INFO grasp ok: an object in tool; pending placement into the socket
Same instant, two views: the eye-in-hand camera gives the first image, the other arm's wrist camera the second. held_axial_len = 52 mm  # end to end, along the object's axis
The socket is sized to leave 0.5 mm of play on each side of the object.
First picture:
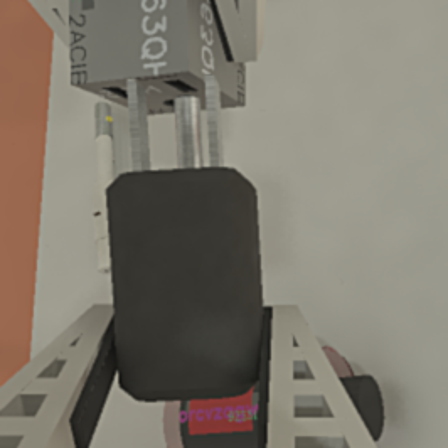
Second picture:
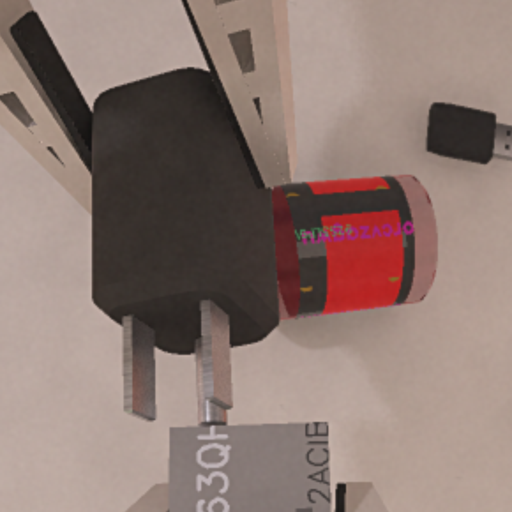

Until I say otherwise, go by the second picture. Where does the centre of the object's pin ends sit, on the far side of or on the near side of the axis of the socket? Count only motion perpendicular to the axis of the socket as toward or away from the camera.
Near side
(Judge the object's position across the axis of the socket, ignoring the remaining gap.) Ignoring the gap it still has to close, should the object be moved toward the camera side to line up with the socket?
No
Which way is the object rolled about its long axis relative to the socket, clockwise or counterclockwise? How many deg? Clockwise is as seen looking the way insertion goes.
17 deg clockwise
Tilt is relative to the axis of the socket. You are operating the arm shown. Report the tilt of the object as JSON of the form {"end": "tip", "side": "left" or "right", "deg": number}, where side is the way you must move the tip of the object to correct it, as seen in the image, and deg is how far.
{"end": "tip", "side": "left", "deg": 2}
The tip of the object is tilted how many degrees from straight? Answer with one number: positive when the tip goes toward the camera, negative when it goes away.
+2°
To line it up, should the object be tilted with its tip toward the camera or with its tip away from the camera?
Tilt it 2° with its tip away from the camera.
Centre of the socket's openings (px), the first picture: (164, 96)
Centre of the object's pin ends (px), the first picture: (180, 88)
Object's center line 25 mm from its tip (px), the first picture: (189, 231)
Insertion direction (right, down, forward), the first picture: [-0.01, -1.00, -0.03]
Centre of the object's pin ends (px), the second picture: (195, 419)
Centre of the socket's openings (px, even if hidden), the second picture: (257, 441)
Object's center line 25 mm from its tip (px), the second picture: (190, 270)
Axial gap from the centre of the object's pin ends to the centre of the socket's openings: 2 mm
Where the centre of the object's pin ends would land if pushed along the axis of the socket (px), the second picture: (195, 431)
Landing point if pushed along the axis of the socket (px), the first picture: (180, 78)
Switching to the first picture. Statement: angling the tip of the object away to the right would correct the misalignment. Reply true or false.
true
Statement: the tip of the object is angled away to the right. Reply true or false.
false
